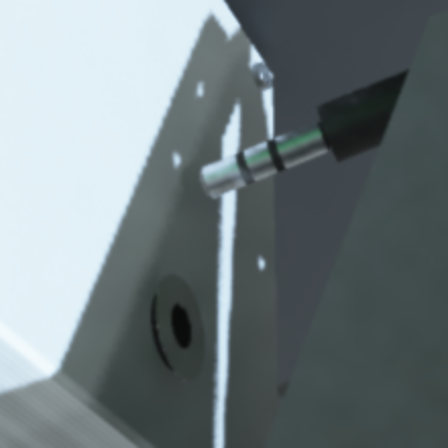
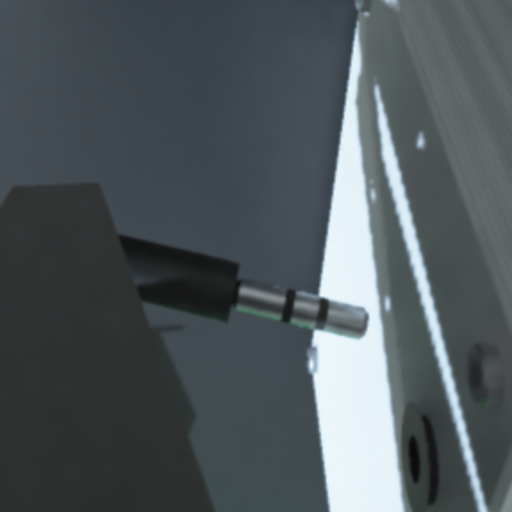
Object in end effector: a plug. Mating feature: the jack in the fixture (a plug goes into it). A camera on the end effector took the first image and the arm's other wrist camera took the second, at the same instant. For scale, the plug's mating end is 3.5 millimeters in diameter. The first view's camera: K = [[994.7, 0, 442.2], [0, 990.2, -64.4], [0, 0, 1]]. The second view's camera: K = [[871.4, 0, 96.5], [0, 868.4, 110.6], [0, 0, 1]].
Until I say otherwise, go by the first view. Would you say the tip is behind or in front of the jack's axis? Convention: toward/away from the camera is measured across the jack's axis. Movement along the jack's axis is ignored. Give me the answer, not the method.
behind
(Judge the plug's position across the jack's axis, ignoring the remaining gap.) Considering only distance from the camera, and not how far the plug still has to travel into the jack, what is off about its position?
It is too far from the camera
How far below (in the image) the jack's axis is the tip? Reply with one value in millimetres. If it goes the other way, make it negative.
-12.5
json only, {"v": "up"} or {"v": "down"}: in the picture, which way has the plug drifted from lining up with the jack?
{"v": "up"}
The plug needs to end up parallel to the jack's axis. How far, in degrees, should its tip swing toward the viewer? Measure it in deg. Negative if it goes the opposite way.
-11
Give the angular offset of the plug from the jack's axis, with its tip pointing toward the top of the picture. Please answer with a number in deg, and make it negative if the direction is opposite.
-5
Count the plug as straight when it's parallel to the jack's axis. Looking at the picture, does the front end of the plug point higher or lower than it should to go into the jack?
lower
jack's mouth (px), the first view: (181, 326)
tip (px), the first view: (203, 184)
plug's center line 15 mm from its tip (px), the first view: (336, 130)
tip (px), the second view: (366, 324)
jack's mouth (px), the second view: (414, 458)
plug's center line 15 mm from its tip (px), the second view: (224, 290)
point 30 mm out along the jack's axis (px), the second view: (82, 439)
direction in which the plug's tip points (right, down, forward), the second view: [0.96, 0.20, -0.20]
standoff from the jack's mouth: 1.8 mm
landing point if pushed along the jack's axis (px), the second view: (384, 325)
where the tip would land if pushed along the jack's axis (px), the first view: (187, 189)
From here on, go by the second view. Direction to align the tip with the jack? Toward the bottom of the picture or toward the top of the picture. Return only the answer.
down
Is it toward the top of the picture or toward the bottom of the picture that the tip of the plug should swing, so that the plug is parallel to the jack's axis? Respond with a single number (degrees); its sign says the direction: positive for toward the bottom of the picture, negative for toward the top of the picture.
-12
